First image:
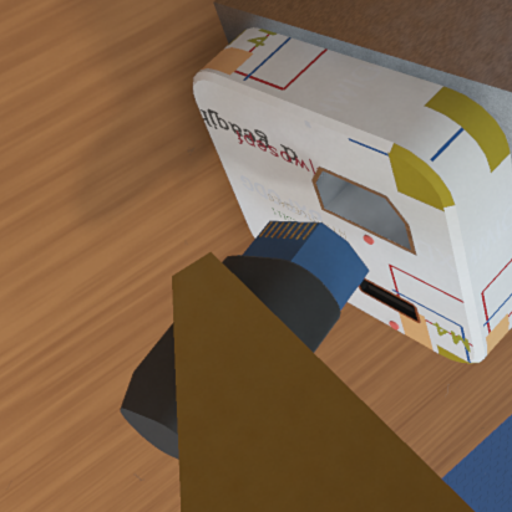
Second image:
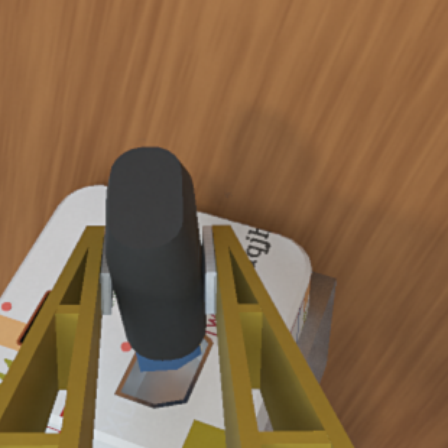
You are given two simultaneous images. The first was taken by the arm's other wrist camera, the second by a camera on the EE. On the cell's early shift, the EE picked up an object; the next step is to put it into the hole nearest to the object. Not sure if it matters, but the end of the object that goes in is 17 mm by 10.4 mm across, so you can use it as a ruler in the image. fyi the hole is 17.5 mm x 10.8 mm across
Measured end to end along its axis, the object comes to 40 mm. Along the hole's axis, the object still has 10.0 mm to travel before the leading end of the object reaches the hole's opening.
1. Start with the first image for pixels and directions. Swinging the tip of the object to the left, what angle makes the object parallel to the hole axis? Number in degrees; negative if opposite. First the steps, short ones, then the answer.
Tip at [313, 243]
30 mm back along its center line: [201, 387]
If it were straight, that would be at [182, 375]
The difference has a component of 22.7 px to the right
At about 6.91 px/mm, that's 22.7 / 6.91 = 3.3 mm
Its back end leans asin(3.3 / 30) = 6° that way, so its tip points to the left
=> -6
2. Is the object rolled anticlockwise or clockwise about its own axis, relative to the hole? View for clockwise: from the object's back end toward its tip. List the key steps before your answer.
Across its tip, its midline runs from [295, 220] to [330, 266]
Matched to the hole, that would run from [305, 222] to [320, 263]
So it's rolled about 23° anticlockwise
=> anticlockwise
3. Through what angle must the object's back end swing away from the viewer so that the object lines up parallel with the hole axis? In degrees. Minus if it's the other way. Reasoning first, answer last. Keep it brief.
If it were straight, the object would be seen about 68° from end-on
It's seen about 63° from end-on
Its back end leans 68 - 63 = 5° toward the viewer, so its tip points away from the viewer
=> 5
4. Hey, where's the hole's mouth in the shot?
[359, 206]
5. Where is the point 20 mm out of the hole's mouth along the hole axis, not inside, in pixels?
[276, 290]
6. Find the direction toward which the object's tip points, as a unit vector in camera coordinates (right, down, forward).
[0.64, -0.69, 0.33]
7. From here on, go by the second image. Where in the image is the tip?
[170, 325]
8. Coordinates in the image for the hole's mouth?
[168, 361]
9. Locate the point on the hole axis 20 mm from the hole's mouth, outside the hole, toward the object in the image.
[163, 294]
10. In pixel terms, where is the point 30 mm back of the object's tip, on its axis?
[152, 231]
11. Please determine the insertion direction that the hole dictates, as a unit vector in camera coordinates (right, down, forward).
[0.04, 0.72, 0.69]
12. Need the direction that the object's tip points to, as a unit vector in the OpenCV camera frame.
[0.10, 0.63, 0.77]
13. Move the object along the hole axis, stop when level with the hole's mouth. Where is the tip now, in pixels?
[172, 357]
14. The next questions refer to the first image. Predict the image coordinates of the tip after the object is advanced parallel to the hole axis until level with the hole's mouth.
[353, 202]
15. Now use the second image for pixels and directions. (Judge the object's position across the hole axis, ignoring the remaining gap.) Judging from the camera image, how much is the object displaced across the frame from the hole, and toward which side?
0.8 mm toward the right
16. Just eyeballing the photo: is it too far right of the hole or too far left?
It's too far right.
